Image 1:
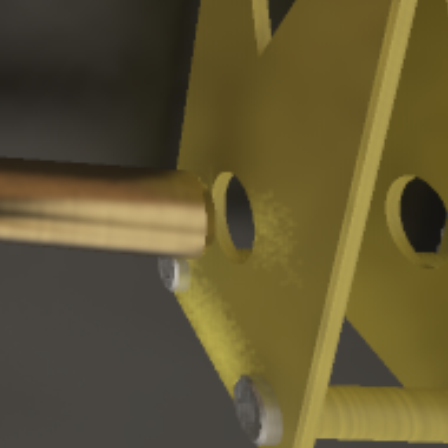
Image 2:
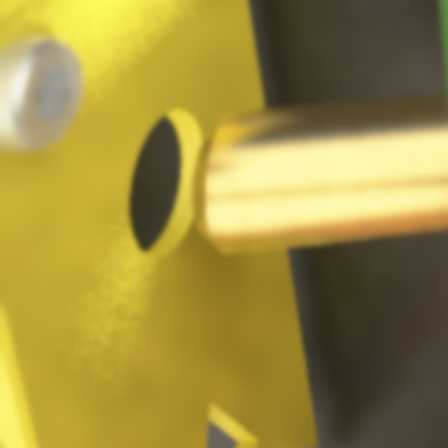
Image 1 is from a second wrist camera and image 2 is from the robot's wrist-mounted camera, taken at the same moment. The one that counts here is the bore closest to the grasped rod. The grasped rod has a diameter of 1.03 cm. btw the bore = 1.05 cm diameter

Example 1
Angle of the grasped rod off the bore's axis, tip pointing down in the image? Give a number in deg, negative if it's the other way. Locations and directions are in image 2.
4

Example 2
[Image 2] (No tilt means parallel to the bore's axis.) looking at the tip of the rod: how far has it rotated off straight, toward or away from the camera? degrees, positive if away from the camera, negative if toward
-5°

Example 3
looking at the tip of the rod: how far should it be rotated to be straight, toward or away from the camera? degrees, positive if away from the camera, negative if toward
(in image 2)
+5°
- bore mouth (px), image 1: [231, 217]
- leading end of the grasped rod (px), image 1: [205, 216]
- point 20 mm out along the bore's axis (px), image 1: [62, 213]
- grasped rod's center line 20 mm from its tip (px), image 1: [34, 202]
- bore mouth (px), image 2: [168, 182]
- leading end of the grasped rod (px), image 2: [210, 182]
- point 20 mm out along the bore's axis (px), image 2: [438, 175]
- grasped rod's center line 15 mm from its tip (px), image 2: [418, 163]
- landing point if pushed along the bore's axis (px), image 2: [168, 183]
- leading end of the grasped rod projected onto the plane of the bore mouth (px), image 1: [231, 216]
